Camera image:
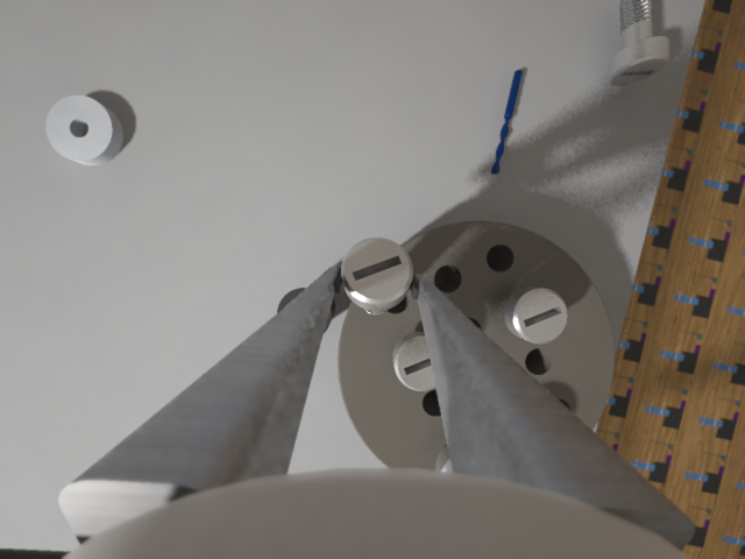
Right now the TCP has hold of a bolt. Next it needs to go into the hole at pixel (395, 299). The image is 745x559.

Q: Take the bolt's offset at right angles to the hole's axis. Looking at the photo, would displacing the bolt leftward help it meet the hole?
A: No
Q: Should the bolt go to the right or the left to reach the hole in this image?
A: The right
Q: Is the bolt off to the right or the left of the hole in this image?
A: The left
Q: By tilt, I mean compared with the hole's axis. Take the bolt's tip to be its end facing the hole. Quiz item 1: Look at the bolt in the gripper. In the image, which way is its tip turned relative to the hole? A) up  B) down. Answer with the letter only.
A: B
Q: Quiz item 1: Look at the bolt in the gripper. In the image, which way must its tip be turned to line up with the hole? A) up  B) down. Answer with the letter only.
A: A
